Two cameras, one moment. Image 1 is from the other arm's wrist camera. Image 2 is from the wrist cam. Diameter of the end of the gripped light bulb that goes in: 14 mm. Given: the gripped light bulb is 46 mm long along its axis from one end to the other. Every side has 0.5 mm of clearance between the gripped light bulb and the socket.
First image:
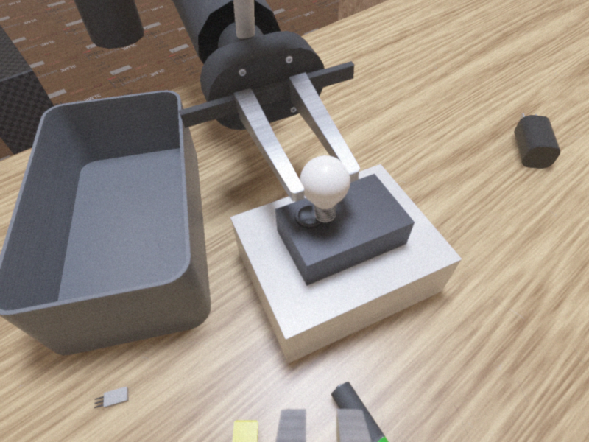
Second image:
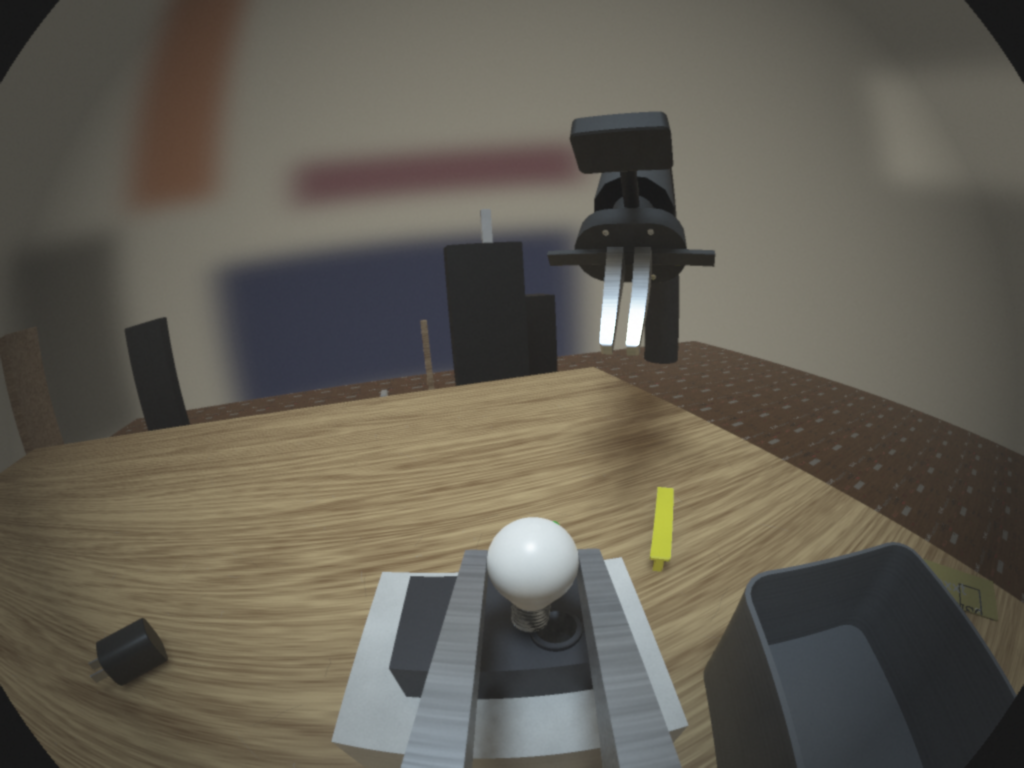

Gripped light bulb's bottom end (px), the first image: (325, 214)
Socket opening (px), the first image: (309, 214)
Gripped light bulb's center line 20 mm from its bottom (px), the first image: (325, 193)
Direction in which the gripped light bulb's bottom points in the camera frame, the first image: [0.06, 0.60, 0.80]
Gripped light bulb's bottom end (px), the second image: (530, 618)
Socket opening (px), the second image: (556, 626)
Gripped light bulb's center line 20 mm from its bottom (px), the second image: (531, 584)
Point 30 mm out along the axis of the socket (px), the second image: (557, 572)
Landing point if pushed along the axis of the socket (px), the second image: (530, 619)
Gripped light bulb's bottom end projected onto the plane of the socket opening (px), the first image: (325, 214)
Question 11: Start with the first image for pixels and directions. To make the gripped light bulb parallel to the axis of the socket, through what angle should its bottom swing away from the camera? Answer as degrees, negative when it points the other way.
-1
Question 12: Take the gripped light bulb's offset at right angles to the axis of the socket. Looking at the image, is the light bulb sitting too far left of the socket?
No
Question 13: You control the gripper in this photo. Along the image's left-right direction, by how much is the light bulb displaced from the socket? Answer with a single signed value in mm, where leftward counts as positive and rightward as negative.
-10.0 mm
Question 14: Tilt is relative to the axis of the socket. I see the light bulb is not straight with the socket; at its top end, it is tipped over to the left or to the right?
It is tipped to the left.
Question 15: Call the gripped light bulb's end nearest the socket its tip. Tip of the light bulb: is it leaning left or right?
Right.
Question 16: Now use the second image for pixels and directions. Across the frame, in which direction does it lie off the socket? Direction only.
left
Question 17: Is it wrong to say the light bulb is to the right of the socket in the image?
Yes
